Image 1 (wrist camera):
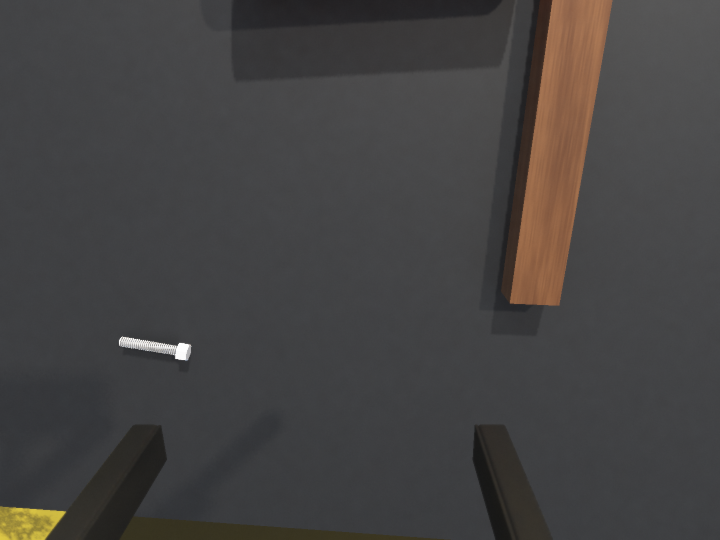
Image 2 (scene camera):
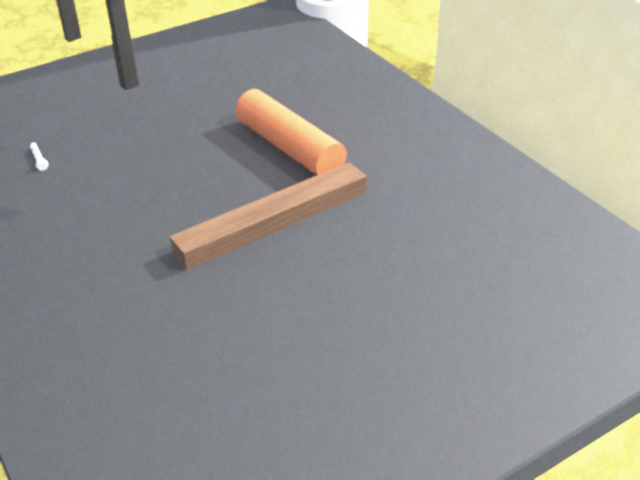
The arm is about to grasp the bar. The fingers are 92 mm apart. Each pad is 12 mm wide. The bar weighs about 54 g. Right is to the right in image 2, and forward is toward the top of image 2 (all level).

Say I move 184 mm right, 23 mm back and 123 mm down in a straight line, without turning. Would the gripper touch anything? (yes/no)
no
